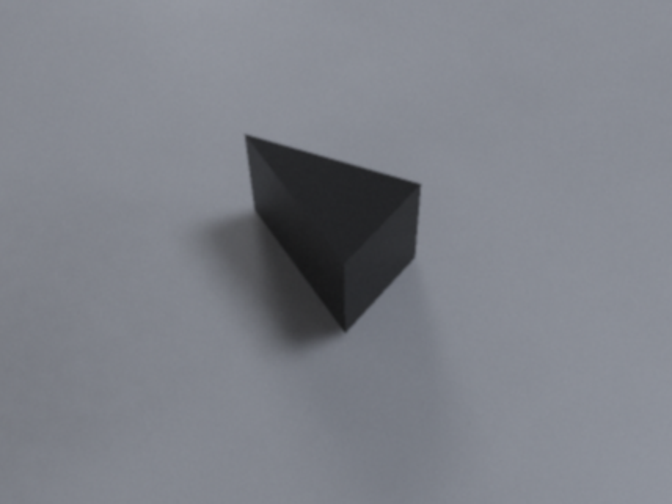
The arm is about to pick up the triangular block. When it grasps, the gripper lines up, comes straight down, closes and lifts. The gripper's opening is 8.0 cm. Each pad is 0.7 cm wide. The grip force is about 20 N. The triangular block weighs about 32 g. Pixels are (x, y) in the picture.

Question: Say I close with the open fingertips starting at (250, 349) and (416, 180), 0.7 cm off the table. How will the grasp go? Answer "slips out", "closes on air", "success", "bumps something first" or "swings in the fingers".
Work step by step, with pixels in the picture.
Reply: Way in: clear.
The fingers overlap it by 3.1 cm from their tips.
Width at the pads: 2.7 cm
Once gripped, the pads press on it about 20° from head-on.
Weight: about 32 g
Center of mass: (336, 230), 0.2 cm horizontally from the middle of where it's gripped
The pads can hold that.
Answer: success
